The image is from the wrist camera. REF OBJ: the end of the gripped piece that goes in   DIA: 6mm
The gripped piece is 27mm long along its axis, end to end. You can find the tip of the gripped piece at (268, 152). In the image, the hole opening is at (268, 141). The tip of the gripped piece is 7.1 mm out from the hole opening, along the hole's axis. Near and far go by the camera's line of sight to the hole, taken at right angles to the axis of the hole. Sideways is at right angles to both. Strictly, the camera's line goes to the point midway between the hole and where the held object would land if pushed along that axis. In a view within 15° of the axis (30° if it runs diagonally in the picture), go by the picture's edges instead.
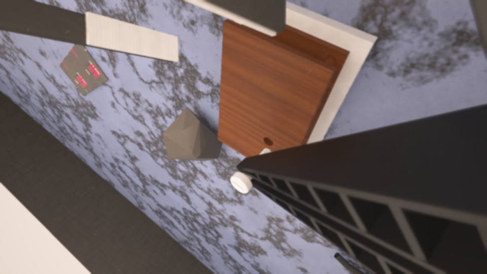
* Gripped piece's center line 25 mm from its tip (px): (240, 183)
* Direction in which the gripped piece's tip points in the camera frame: [0.61, -0.60, 0.52]
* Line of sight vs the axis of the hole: 52.5°
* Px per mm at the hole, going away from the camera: 1.0
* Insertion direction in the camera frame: [0.57, -0.59, 0.57]
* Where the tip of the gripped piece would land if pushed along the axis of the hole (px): (274, 144)
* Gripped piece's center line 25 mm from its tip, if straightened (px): (243, 183)
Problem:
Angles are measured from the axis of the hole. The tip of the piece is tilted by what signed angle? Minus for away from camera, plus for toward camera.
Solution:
+3.2°
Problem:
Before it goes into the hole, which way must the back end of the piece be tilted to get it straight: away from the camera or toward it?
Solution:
The back end must be tilted 3.2° toward the camera.
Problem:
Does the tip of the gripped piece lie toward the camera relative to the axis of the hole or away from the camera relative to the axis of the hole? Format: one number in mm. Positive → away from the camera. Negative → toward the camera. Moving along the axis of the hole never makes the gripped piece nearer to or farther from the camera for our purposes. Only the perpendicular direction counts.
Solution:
-1.7
